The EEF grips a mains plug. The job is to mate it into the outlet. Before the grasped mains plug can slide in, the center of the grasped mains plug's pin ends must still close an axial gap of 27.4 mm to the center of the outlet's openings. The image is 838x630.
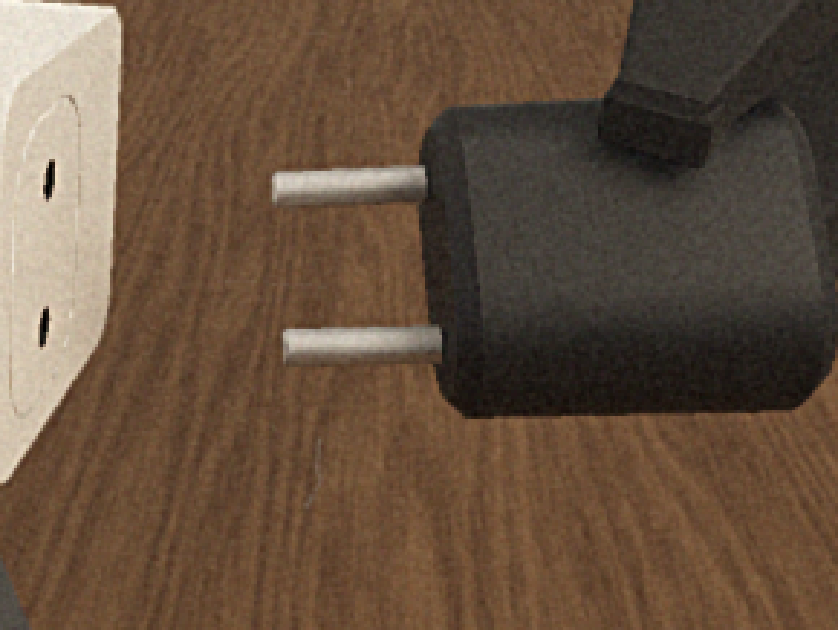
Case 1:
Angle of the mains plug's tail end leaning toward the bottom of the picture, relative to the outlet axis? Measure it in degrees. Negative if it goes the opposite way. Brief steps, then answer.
Tip at (277, 268)
50 mm back along its center line: (739, 251)
If it were straight, that would be at (755, 329)
The difference has a component of 78.2 px toward the top of the picture
At about 9.21 px/mm, that's 78.2 / 9.21 = 8.5 mm
Its tail end leans asin(8.5 / 50) = 10° that way, so its tip points toward the bottom of the picture
Answer: -10
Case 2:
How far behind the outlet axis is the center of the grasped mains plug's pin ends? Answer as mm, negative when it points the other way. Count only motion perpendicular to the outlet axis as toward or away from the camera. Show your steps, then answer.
Tip at (277, 268), outlet at (46, 254)
Gap along the axis ≈ 27.4 mm
Pushed straight in, it lands at (50, 239)
Its miss has a component of 2.0 px away from the viewer
Scale that way ≈ 1.99 px/mm
Offset = 2.0 / 1.99 = 1.0 mm
Answer: 1.0
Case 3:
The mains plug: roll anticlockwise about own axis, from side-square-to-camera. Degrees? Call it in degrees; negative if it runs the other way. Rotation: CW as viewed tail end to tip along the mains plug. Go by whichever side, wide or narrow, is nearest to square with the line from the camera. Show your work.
Across its tip, its midline runs from (271, 174) to (284, 366)
Square to the camera, that would run from (272, 169) to (283, 368)
So it's rolled about 15° clockwise
Answer: -15
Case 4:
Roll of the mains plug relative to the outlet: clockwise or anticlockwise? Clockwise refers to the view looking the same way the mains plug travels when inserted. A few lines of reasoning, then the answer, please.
Across its tip, its midline runs from (271, 174) to (284, 366)
Matched to the outlet, that would run from (273, 173) to (281, 361)
So it's rolled about 34° clockwise
Answer: Clockwise
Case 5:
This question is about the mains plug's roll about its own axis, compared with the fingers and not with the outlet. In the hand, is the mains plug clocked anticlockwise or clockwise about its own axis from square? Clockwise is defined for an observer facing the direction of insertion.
Anticlockwise
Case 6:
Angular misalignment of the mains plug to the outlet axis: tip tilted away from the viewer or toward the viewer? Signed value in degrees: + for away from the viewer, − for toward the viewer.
-9
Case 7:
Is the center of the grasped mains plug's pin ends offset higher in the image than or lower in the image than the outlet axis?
Higher
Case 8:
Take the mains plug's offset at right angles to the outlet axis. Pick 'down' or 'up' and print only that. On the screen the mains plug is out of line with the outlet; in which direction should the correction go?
down
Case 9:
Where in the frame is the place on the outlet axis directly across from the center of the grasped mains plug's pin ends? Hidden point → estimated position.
(274, 284)
